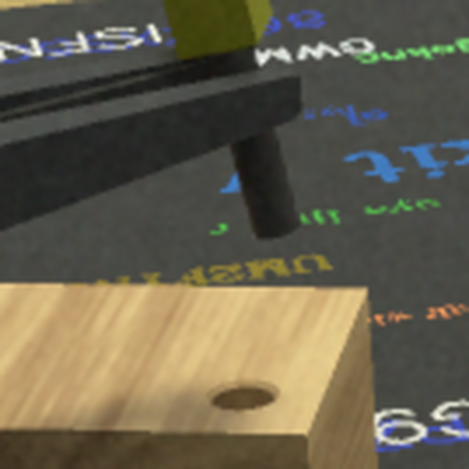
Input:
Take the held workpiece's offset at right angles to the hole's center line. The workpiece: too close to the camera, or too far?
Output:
Too far

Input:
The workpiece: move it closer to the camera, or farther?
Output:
Closer

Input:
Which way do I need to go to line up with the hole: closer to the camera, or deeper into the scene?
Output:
Closer to the camera.

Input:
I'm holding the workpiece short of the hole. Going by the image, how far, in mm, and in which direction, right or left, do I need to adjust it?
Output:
5.6 mm, left

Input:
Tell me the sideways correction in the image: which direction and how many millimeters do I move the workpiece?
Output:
Left, 5.6 mm

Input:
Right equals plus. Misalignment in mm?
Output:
5.6 mm

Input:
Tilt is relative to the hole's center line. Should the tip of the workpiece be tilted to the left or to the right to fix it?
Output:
The tip should be tilted to the left.

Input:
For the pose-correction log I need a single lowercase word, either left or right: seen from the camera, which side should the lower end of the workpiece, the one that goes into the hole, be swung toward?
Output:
left

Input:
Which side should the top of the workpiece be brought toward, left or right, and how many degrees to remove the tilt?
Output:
Right, 10°
